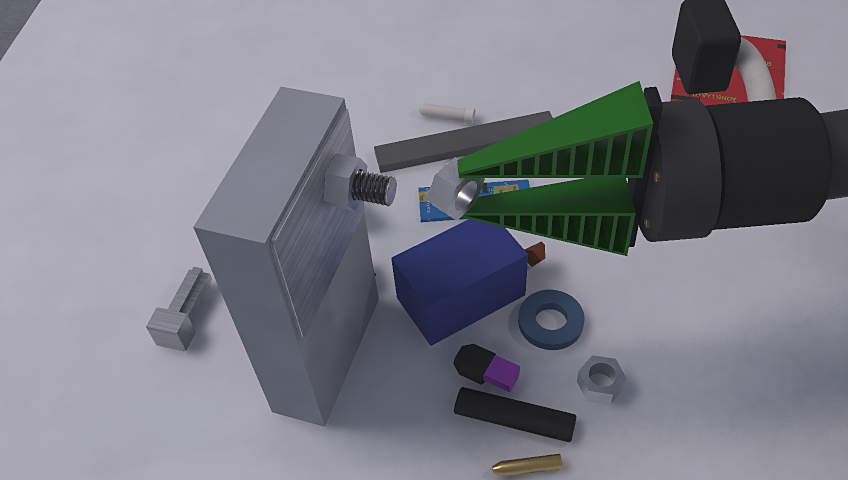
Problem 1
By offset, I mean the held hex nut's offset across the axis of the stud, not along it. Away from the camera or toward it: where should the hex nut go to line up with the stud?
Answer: Away from it

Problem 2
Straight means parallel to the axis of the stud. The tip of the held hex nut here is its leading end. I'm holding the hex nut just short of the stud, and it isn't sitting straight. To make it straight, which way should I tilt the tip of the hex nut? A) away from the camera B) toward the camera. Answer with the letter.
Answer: B

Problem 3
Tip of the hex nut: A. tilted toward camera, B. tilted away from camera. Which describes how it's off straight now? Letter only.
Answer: B

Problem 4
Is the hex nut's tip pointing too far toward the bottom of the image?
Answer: No

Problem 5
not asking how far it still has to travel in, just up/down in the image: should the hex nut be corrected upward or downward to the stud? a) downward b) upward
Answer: a
